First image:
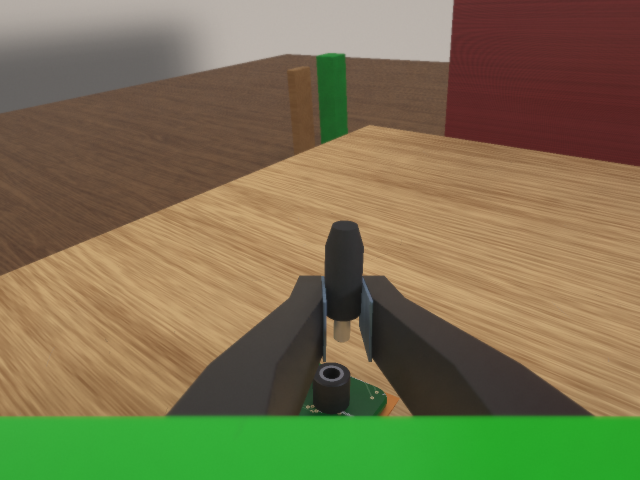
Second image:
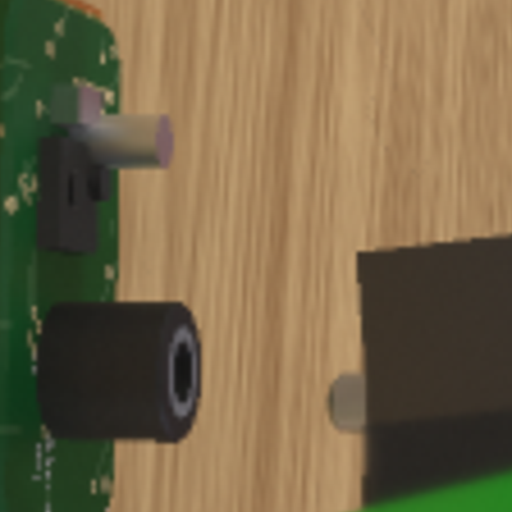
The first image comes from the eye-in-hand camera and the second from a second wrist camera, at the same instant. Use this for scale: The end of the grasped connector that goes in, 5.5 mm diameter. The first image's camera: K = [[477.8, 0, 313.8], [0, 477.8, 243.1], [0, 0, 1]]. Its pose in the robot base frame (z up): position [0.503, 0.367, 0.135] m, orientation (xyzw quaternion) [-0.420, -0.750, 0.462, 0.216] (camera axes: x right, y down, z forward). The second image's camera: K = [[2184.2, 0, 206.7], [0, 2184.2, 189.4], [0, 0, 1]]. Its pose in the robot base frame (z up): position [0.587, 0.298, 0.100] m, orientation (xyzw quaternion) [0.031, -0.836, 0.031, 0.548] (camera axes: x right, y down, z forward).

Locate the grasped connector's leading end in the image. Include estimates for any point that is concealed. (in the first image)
[341, 339]
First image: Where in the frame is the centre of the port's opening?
[331, 373]
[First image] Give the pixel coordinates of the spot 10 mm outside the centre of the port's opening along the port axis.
[332, 349]
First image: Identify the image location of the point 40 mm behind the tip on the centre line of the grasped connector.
[344, 228]
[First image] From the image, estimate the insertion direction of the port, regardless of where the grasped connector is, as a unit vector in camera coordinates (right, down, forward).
[0.00, 0.92, 0.40]
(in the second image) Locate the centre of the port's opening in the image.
[182, 372]
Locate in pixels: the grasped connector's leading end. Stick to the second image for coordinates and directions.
[332, 402]
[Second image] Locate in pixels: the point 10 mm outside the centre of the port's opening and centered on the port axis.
[286, 373]
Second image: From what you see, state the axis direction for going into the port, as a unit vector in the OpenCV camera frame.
[-0.96, 0.01, 0.29]
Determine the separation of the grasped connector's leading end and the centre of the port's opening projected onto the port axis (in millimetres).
13.9 mm
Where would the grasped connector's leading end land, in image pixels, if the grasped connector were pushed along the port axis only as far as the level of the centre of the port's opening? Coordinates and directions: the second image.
[188, 399]
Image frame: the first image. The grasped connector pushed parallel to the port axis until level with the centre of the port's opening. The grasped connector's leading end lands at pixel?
[340, 372]
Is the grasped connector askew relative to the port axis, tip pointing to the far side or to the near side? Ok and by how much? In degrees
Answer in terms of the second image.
far side, 1 degree
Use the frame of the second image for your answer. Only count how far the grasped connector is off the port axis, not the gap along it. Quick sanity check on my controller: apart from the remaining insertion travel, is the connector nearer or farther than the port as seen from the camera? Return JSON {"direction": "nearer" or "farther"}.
{"direction": "farther"}
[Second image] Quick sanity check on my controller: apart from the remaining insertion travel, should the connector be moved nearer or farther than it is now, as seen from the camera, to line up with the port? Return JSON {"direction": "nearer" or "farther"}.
{"direction": "nearer"}
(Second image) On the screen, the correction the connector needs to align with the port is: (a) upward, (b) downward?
(a) upward
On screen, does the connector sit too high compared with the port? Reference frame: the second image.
No
